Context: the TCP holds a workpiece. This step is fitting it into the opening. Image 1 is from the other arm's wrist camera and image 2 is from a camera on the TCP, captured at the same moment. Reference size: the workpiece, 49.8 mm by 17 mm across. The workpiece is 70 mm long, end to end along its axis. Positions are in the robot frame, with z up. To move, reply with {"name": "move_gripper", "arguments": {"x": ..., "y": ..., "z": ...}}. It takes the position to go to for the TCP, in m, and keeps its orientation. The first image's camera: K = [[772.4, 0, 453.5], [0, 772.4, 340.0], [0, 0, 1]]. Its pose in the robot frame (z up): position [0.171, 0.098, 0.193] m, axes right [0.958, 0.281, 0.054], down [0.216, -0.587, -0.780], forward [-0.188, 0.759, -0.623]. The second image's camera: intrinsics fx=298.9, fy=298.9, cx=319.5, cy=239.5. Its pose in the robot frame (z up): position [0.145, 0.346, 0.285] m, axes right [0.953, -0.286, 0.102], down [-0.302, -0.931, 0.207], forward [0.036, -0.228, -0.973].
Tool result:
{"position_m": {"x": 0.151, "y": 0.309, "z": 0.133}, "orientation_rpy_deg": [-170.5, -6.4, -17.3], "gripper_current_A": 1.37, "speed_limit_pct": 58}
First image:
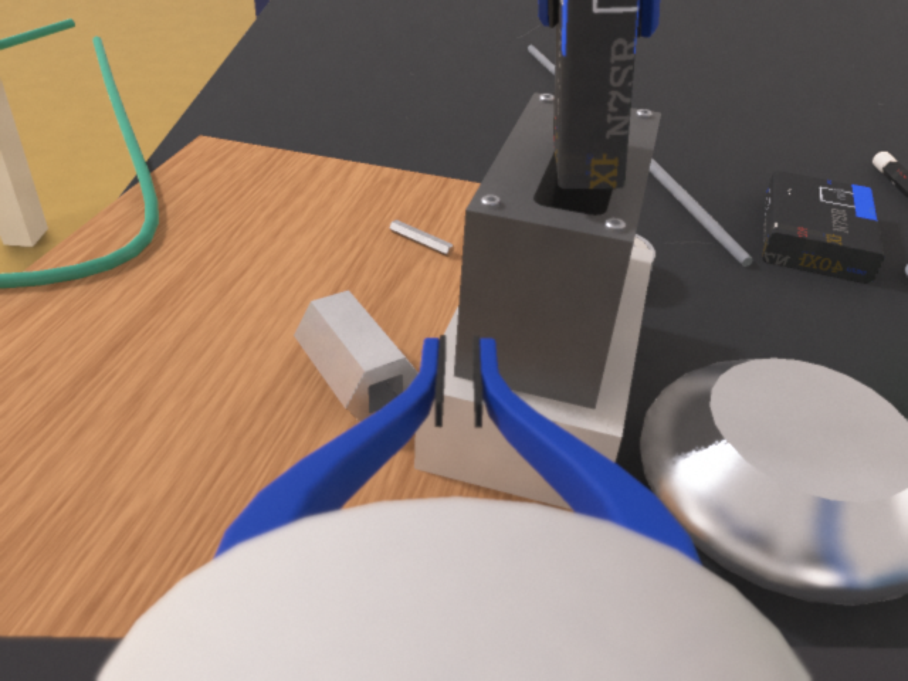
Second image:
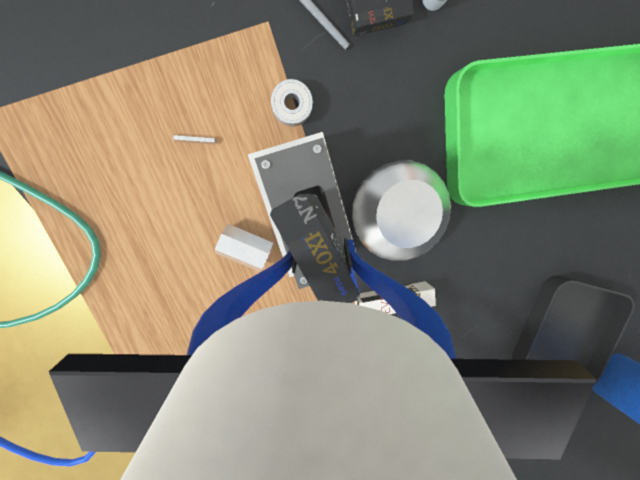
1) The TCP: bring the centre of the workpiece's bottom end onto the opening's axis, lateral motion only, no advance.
{"name": "move_gripper", "arguments": {"x": 0.150, "y": 0.312, "z": 0.133}}
